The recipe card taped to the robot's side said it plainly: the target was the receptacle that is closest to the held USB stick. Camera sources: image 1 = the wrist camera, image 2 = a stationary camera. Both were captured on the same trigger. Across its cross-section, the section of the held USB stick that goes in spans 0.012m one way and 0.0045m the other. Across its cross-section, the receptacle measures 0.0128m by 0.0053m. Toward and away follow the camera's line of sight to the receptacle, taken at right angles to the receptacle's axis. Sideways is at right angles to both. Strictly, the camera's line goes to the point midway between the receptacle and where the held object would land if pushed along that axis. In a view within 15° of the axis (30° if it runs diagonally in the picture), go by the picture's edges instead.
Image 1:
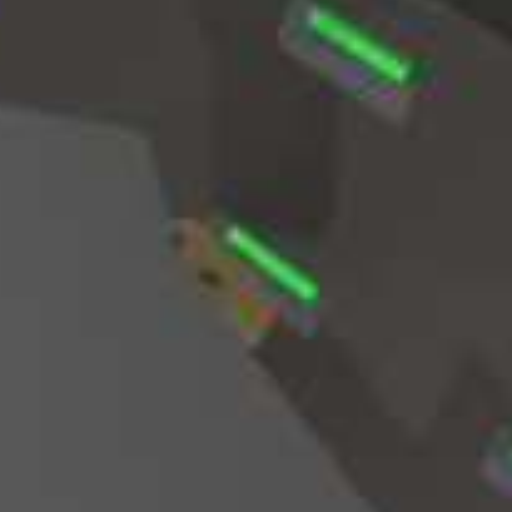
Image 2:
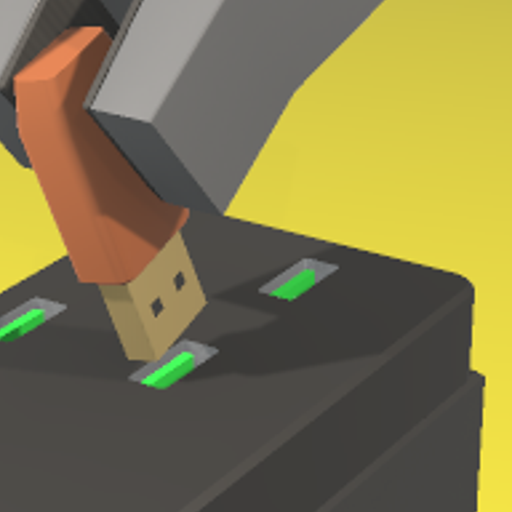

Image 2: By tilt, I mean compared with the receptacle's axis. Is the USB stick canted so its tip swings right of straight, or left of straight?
Right

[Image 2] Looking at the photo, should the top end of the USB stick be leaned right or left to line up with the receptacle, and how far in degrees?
Right, 19°

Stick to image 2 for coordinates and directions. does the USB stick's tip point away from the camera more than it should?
yes

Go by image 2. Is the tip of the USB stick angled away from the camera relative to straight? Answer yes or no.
yes

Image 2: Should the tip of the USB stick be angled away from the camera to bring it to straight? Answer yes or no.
no

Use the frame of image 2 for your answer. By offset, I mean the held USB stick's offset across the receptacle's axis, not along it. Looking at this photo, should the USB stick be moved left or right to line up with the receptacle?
It should be moved right.

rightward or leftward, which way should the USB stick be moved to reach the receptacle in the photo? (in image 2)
rightward
